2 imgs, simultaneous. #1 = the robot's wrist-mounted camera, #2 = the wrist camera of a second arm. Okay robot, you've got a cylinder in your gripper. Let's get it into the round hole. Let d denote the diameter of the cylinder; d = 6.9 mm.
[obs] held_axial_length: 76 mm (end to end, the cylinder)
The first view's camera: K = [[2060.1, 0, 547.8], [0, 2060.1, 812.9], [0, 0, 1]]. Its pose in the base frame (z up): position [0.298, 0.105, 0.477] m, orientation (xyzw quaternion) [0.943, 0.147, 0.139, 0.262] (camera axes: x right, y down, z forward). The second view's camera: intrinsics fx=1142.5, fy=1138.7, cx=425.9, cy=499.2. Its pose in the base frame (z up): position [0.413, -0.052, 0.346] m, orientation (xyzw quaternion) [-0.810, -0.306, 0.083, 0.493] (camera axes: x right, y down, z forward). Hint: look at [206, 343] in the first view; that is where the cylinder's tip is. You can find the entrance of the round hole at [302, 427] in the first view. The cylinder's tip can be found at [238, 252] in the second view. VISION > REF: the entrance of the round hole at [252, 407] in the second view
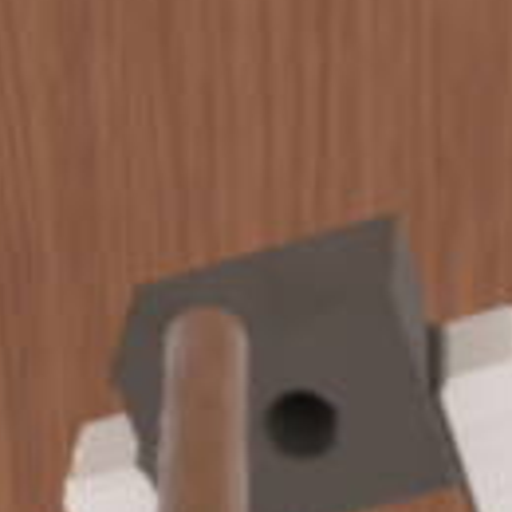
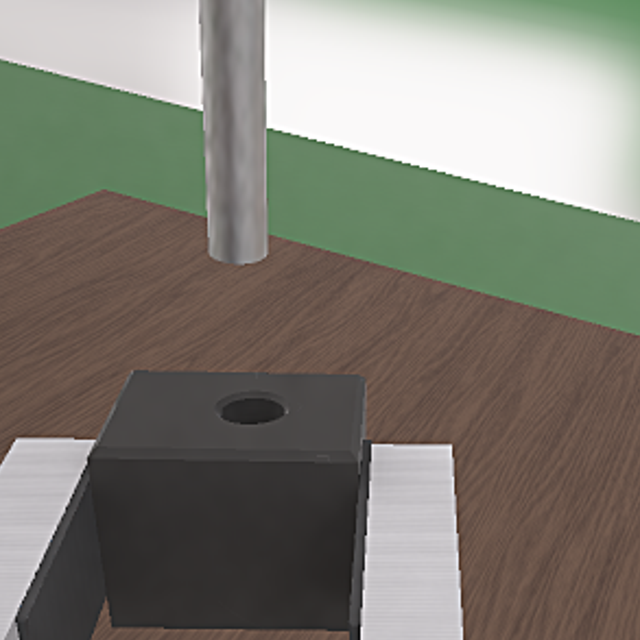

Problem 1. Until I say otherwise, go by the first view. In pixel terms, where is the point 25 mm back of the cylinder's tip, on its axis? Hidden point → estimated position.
[202, 486]

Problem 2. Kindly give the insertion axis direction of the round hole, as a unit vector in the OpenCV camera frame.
[-0.05, -0.58, 0.81]

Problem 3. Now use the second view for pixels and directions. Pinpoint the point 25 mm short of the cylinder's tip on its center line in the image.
[232, 31]

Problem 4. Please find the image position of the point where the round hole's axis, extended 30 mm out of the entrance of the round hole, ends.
[236, 136]

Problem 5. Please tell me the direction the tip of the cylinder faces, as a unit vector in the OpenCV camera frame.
[-0.07, 0.81, 0.58]

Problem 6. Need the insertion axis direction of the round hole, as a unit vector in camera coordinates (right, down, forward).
[-0.03, 0.86, 0.52]

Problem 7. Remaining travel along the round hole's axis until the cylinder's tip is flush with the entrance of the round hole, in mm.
12.8 mm

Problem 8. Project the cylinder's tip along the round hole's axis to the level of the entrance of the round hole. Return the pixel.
[244, 351]

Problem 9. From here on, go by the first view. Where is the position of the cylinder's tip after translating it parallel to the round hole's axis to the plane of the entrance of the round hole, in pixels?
[218, 288]

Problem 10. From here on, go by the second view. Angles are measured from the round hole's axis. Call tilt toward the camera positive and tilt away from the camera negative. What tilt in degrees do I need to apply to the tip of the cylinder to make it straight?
+4.7°

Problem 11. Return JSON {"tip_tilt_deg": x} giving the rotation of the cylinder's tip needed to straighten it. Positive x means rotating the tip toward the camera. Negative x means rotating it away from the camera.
{"tip_tilt_deg": 4.7}

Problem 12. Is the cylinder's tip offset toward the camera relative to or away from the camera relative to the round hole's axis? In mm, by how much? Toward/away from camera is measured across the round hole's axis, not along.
away, 15.8 mm

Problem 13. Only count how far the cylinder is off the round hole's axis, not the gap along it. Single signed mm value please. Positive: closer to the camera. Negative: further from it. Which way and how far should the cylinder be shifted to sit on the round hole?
15.8

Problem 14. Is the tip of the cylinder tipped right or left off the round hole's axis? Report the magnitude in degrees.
left, 1.9 degrees

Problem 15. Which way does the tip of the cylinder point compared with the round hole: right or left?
Left

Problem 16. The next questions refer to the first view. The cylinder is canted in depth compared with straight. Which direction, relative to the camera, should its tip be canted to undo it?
Away from the camera
